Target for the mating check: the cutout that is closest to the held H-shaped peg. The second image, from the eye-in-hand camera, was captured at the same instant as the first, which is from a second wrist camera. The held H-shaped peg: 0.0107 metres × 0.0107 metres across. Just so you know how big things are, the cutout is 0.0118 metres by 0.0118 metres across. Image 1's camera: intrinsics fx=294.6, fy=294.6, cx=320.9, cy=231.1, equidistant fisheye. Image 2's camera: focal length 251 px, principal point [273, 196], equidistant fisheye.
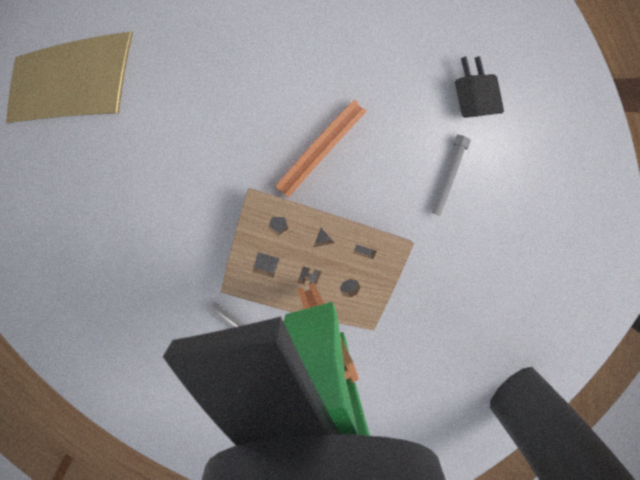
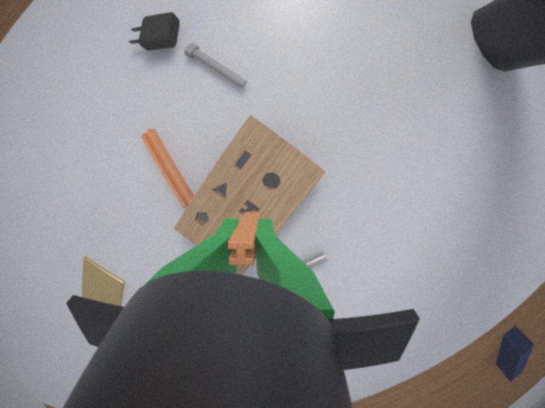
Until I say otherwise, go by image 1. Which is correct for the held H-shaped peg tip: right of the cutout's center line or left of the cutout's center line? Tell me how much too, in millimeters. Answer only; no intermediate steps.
Left, 2.1 mm
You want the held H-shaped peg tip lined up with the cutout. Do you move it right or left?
Right
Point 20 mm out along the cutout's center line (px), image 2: [246, 218]
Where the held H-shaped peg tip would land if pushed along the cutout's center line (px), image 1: [306, 284]
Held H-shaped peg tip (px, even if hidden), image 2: [253, 219]
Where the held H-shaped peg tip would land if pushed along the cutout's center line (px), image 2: [254, 214]
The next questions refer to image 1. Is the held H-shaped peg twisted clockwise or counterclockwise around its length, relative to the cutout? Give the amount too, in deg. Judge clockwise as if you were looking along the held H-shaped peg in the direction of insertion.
Counterclockwise, 37°
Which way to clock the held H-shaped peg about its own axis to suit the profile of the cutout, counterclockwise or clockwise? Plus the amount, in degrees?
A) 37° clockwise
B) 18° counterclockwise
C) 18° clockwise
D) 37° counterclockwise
A
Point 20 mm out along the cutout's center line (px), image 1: [311, 292]
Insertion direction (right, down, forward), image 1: [-0.12, -0.27, 0.96]
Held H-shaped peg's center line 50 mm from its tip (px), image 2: [246, 239]
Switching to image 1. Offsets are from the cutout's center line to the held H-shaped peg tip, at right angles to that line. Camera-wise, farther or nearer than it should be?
Farther
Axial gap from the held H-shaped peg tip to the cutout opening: 11.8 mm
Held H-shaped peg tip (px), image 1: [308, 292]
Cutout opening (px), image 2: [249, 210]
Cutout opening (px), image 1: [309, 277]
